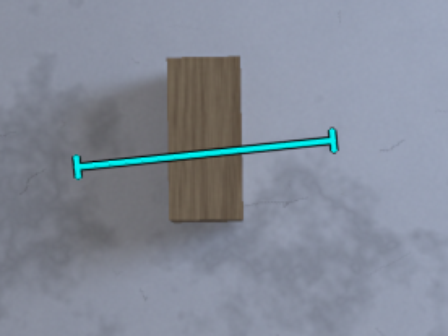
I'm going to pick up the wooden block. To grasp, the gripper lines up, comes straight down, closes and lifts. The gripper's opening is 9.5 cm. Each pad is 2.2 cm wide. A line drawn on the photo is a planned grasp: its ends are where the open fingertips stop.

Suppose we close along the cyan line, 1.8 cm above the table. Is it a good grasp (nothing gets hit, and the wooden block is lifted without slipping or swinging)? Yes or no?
Yes
